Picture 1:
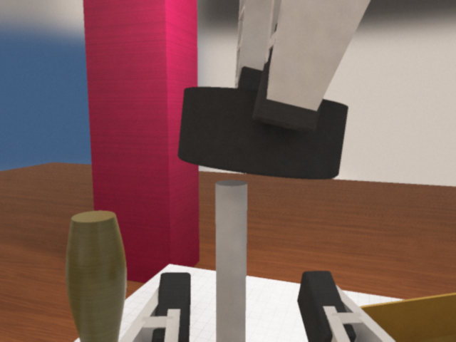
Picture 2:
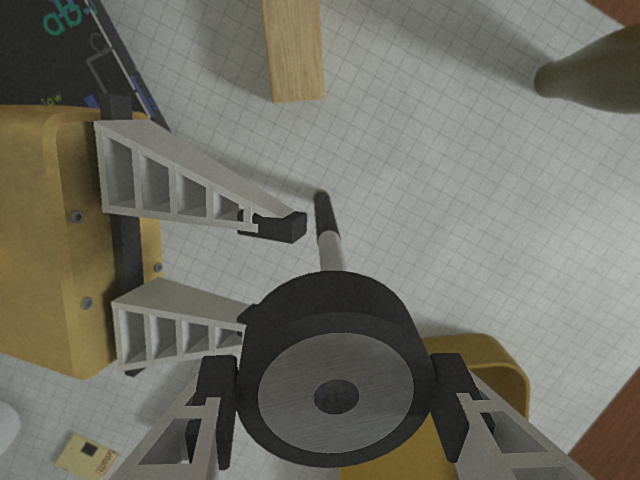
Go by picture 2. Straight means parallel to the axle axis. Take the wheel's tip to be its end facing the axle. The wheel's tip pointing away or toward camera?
toward

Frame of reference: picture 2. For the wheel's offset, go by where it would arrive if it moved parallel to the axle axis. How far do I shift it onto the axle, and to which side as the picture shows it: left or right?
4.7 mm to the right

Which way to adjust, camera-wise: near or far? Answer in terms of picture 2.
Near.
